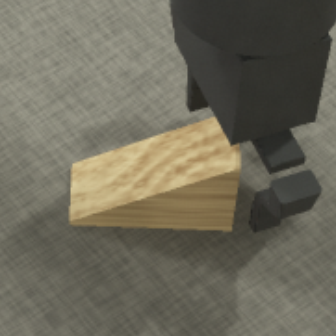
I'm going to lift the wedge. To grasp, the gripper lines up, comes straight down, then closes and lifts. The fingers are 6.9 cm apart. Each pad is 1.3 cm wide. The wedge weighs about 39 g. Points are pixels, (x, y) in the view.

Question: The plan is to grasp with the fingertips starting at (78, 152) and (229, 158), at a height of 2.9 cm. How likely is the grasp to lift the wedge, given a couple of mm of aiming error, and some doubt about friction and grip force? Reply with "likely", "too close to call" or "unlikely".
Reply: unlikely
